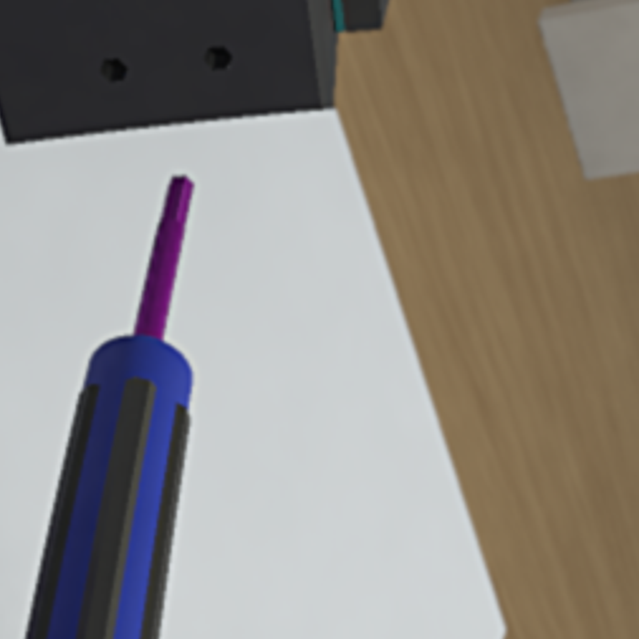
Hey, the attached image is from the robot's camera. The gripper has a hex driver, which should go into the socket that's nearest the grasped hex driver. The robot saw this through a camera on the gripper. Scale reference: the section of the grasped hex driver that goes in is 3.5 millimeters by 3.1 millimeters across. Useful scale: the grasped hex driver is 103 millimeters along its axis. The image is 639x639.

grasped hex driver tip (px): [181, 184]
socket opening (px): [217, 58]
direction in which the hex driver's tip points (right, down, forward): [-0.03, -0.75, 0.66]
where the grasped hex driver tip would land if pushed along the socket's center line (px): [204, 70]
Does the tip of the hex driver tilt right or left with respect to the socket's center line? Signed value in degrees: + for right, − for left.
+1
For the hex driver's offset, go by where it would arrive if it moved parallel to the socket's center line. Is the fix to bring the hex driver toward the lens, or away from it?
Toward the lens, 2 mm.
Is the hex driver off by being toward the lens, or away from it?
Away from the lens, 2 mm.
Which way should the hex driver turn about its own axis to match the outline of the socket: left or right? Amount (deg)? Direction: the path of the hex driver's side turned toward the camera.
Unclear from this view: probably between 18° left and 10° right. I'd look again from closer, or from another side.
